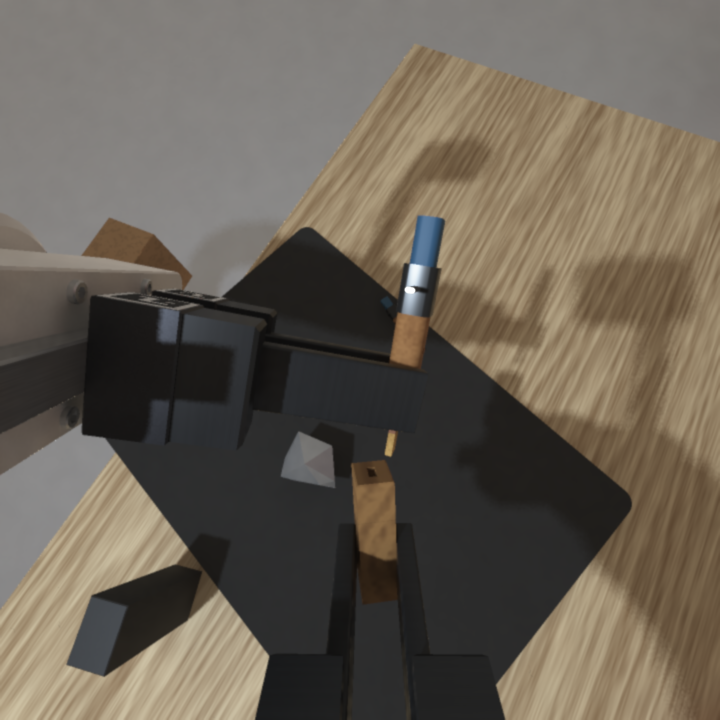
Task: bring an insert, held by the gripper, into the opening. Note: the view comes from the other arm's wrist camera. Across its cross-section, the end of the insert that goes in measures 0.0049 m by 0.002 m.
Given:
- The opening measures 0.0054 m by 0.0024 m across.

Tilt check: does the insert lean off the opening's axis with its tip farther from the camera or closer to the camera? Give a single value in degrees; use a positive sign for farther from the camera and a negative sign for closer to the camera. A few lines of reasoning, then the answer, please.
If it were straight, the insert would be seen about 63° from end-on
It's seen about 62° from end-on
Its tail end leans 63 - 62 = 1° closer to the camera, so its tip points farther from the camera
Answer: 1

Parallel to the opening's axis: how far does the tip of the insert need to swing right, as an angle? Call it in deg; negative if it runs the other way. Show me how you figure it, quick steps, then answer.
Tip at [389, 452]
50 mm back along its center line: [419, 284]
If it were straight, that would be at [384, 282]
The difference has a component of 34.5 px right
At about 3.75 px/mm, that's 34.5 / 3.75 = 9.2 mm
Its tail end leans asin(9.2 / 50) = 11° that way, so its tip points left
Answer: 11

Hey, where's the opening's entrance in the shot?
[371, 471]

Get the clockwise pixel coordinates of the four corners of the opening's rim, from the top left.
[366, 467], [374, 467], [377, 476], [369, 476]

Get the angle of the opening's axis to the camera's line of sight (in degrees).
61 degrees

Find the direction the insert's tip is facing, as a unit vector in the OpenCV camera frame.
[-0.14, 0.95, 0.27]

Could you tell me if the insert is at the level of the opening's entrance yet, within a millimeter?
No

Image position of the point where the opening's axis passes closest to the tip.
[371, 454]

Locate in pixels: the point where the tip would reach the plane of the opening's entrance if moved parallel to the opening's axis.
[390, 469]
